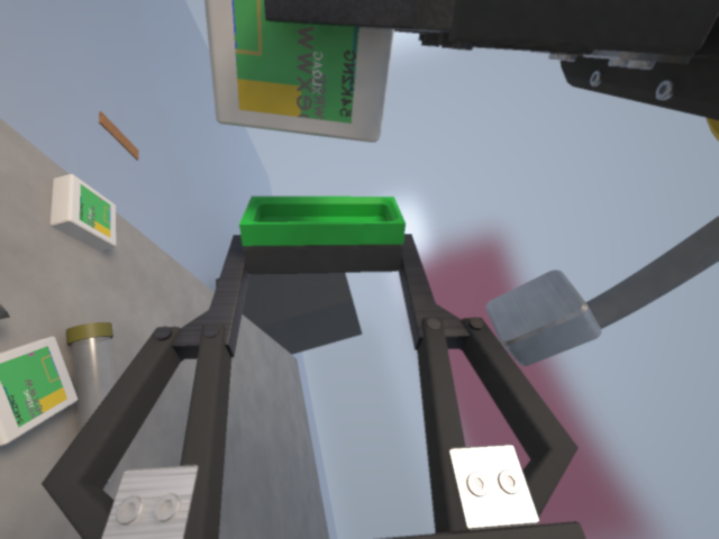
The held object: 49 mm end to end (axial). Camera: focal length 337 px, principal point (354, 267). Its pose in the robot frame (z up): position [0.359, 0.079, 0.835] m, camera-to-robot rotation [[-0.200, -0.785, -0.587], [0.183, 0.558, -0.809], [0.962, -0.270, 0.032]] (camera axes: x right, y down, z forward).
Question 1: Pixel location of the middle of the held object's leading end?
(301, 129)
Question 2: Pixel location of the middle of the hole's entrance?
(324, 208)
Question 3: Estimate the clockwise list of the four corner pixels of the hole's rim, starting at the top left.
(258, 199), (387, 199), (395, 219), (250, 219)
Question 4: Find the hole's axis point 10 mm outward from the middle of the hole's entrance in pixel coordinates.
(323, 185)
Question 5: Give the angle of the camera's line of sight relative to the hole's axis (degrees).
66
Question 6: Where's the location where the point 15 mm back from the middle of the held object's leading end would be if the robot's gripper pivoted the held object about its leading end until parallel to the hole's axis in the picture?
(299, 80)
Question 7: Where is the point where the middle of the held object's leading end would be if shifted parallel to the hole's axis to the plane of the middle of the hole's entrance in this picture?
(305, 213)
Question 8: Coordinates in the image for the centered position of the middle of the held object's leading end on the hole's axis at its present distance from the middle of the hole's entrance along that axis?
(322, 127)
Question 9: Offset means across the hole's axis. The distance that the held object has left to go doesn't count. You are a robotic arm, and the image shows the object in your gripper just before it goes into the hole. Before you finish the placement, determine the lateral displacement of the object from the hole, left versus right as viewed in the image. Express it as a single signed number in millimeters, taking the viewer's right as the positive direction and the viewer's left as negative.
-7 mm
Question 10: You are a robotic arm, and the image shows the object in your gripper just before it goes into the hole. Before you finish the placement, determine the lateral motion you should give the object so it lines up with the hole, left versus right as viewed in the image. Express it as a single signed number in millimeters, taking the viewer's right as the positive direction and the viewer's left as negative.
+7 mm
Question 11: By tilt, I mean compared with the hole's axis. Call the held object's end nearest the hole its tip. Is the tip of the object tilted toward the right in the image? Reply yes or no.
no
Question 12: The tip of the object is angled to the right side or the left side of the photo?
It is angled to the left side.
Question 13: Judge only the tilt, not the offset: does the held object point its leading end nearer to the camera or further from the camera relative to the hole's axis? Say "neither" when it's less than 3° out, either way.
nearer
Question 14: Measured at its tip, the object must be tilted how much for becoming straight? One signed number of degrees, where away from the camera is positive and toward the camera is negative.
+4°
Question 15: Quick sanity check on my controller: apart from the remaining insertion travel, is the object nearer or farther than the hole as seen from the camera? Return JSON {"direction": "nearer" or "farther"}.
{"direction": "nearer"}
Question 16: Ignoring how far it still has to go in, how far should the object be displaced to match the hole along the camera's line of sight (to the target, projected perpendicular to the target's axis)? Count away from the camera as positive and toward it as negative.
+4 mm
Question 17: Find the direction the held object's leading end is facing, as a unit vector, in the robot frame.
[-0.95, 0.06, -0.31]
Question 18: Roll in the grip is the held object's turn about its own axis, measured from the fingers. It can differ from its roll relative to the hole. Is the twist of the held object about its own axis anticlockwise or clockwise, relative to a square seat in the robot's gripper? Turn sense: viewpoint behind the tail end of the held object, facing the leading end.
clockwise
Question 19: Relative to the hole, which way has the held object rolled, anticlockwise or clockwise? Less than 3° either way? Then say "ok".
clockwise
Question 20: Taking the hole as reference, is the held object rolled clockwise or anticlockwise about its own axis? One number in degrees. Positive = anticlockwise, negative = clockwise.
-12
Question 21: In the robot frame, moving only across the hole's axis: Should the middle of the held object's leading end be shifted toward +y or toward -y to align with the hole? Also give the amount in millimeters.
4 mm -y
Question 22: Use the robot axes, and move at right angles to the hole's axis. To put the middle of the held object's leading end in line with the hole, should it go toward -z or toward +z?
+z
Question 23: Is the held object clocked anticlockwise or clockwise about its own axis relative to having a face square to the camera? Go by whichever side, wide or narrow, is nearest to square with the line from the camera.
clockwise
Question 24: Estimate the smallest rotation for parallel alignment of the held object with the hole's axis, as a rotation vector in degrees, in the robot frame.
[-1, 4, 3]
